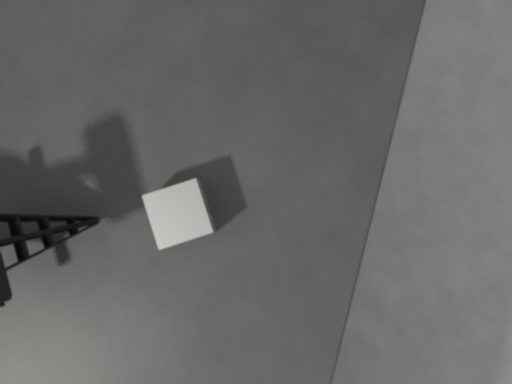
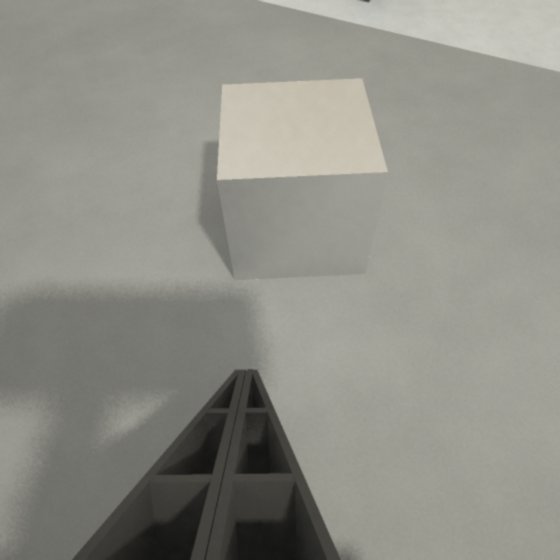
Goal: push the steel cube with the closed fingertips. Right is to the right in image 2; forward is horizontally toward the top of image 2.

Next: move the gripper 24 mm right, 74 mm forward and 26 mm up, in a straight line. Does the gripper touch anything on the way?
Yes.
